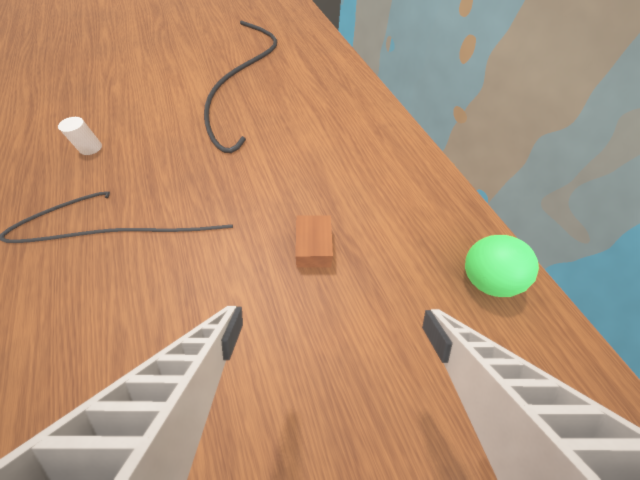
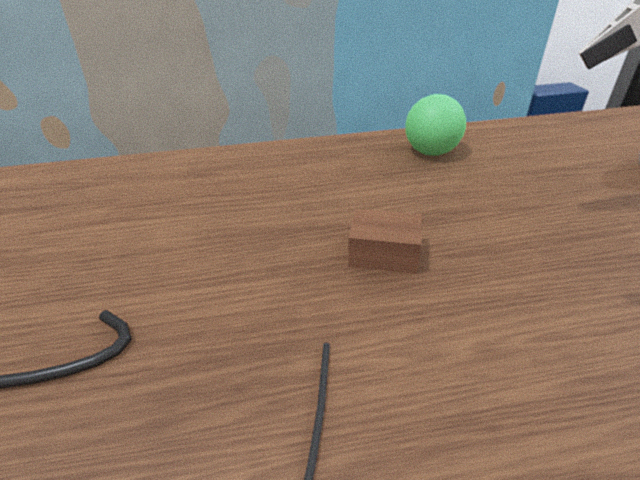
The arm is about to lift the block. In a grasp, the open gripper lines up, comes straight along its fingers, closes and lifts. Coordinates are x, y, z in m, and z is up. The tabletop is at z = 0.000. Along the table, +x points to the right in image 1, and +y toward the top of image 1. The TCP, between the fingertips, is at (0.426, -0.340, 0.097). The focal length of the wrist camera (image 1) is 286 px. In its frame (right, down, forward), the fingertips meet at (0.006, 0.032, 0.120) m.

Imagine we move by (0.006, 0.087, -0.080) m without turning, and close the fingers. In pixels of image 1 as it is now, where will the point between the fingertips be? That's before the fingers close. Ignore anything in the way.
(330, 237)

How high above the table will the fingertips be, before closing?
0.017 m

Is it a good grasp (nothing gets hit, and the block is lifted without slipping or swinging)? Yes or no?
Yes
